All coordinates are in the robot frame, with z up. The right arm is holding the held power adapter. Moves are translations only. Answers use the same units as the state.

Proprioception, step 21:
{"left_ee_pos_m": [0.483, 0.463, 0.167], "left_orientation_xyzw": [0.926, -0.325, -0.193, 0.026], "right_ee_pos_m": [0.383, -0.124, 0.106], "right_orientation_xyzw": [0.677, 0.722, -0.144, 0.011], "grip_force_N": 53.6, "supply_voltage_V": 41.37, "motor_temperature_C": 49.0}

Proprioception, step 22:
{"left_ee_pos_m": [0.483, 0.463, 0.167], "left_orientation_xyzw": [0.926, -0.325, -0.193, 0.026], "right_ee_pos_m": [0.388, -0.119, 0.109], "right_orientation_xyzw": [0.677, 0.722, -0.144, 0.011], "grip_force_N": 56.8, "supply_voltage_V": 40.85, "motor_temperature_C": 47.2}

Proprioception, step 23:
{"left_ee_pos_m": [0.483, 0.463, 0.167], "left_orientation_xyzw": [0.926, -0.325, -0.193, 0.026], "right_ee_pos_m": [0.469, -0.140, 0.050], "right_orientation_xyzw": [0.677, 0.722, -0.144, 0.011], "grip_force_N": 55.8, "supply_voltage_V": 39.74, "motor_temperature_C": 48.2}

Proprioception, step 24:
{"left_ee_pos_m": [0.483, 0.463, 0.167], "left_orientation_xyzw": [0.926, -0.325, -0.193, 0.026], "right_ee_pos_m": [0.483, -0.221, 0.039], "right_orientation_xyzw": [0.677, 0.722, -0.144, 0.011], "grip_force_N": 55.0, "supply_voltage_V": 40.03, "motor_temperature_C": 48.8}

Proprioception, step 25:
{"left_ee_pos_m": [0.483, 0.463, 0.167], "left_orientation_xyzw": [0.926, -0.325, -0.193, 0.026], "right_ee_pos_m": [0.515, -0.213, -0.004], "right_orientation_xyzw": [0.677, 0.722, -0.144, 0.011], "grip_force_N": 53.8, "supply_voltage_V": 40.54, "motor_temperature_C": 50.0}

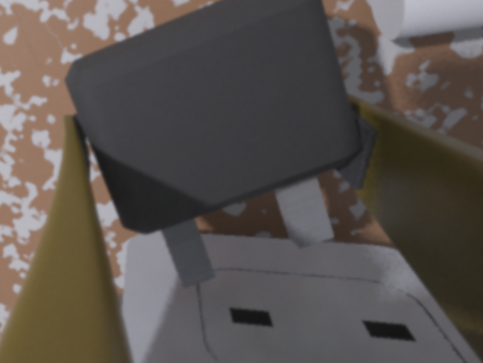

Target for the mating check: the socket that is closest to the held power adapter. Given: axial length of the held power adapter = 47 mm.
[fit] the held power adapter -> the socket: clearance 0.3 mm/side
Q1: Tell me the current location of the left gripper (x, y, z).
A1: [0.483, 0.463, 0.167]
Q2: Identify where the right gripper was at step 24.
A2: [0.483, -0.221, 0.039]
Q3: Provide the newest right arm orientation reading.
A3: [0.677, 0.722, -0.144, 0.011]
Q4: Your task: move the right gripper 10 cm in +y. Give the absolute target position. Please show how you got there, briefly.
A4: Now at [0.515, -0.213, -0.004]
Move by [0.000, 0.100, 0.000]
x: 0.515 + 0.000 = 0.515
y: -0.213 + 0.100 = -0.113
z: -0.004 + 0.000 = -0.004
Answer: [0.515, -0.113, -0.004]
